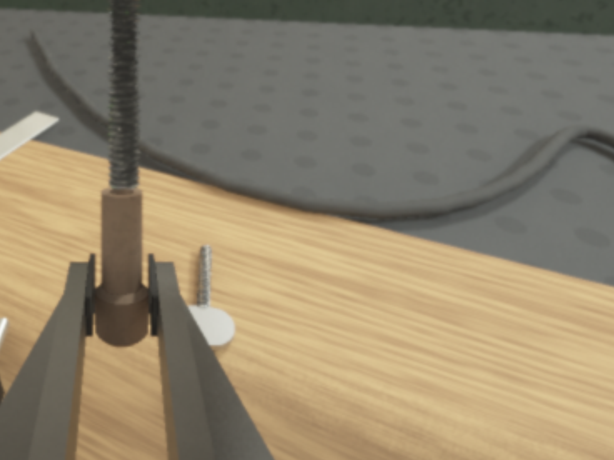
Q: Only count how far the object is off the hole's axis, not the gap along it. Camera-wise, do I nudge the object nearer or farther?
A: farther
